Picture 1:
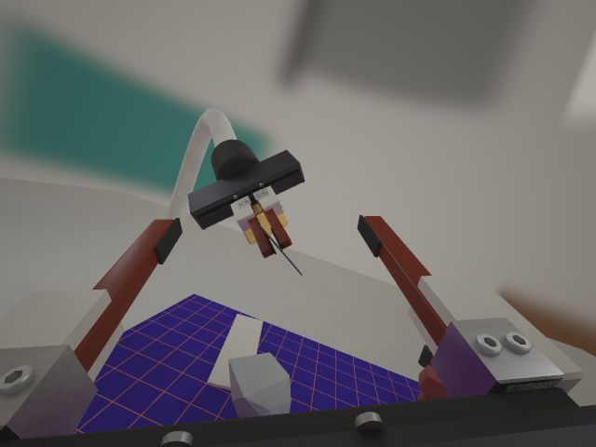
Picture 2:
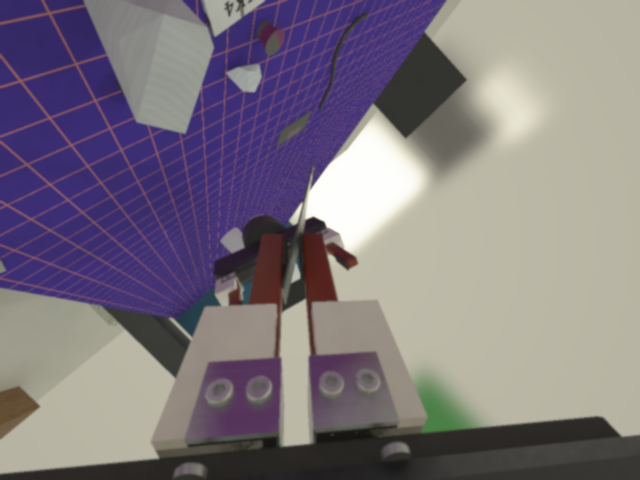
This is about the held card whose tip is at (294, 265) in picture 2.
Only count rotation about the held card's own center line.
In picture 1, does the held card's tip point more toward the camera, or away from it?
toward

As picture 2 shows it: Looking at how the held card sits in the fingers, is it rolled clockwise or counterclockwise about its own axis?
clockwise

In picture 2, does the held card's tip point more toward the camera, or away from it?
away

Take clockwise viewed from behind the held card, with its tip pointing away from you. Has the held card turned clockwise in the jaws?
yes

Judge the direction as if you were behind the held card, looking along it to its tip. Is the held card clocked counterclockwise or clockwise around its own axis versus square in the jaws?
clockwise

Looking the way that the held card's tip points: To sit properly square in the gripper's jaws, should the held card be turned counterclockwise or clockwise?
counterclockwise
